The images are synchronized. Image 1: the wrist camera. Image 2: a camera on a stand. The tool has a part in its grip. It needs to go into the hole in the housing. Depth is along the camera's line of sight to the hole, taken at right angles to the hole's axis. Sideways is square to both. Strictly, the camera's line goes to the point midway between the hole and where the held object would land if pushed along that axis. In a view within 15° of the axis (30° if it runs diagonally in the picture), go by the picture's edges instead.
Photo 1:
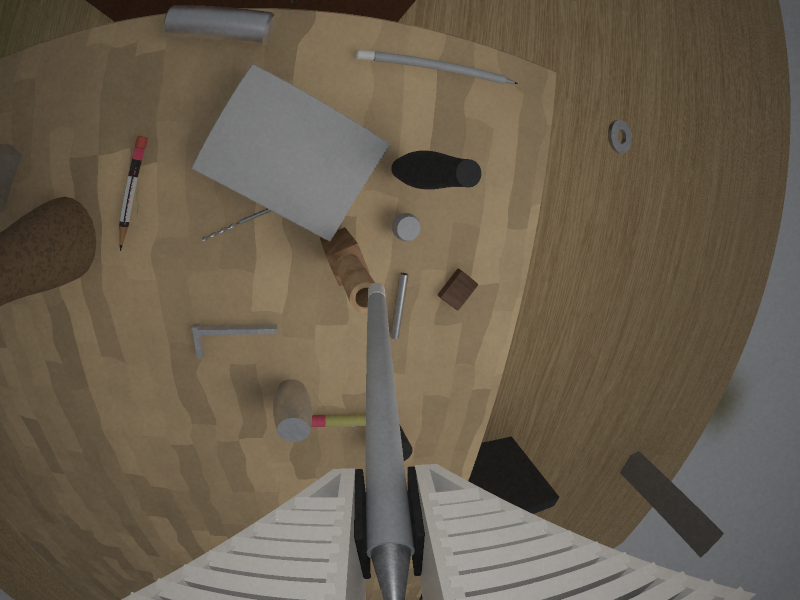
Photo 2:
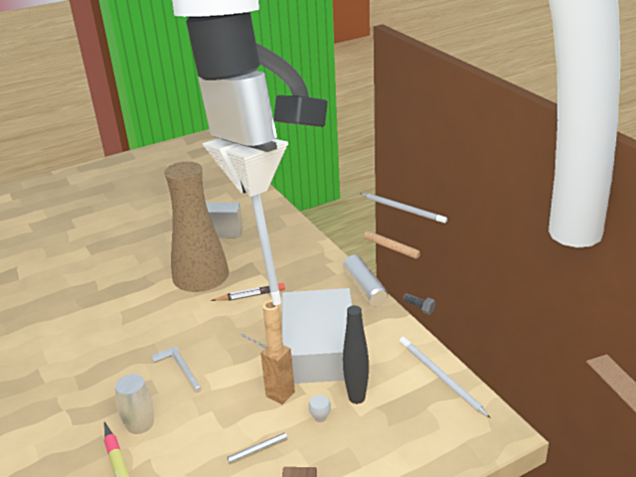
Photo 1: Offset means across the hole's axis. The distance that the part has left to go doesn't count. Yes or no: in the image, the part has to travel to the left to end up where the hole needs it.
Yes
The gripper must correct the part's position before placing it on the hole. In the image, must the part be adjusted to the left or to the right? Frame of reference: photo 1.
To the left
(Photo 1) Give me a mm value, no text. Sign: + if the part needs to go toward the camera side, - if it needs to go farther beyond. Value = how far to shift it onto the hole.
-1.7
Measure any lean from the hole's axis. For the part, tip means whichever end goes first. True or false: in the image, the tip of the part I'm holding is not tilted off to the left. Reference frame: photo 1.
True
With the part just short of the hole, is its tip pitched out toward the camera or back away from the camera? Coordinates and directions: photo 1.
Back away from the camera
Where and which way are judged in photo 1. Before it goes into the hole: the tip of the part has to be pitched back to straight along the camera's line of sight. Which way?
Toward the lens
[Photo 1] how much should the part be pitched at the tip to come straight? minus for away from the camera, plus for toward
+6°
